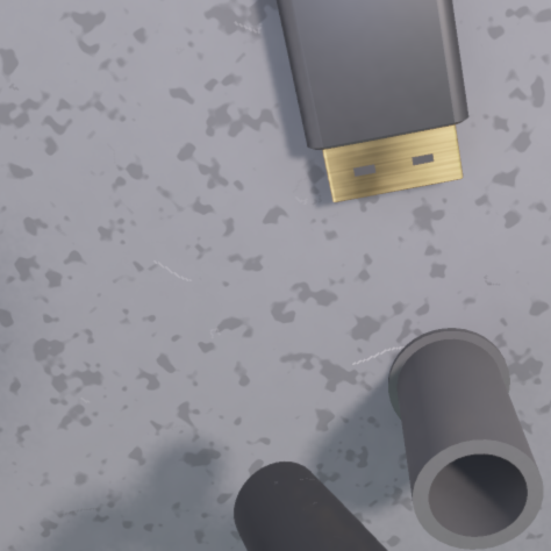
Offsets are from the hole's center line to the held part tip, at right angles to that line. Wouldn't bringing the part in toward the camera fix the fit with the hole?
No

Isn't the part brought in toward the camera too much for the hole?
Yes

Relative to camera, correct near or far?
Far

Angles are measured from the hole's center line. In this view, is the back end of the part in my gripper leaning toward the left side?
No

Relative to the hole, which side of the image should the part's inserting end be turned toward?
Right

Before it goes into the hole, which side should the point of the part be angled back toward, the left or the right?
It should be angled back toward the right.

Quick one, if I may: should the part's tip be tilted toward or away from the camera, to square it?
Toward

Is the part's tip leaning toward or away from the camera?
It's leaning away from the camera.

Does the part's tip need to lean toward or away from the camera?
It needs to lean toward the camera.

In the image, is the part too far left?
Yes

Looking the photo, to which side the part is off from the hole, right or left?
Left
